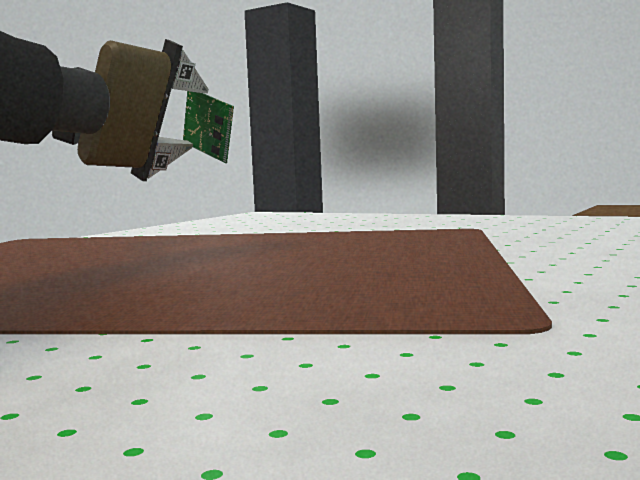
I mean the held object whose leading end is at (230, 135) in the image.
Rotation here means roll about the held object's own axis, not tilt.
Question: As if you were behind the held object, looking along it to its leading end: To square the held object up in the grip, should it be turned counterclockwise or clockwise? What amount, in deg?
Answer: Counterclockwise, 10°
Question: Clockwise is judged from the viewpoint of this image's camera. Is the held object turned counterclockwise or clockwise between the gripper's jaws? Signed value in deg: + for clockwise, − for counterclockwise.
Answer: -10
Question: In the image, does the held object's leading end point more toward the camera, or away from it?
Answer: Toward
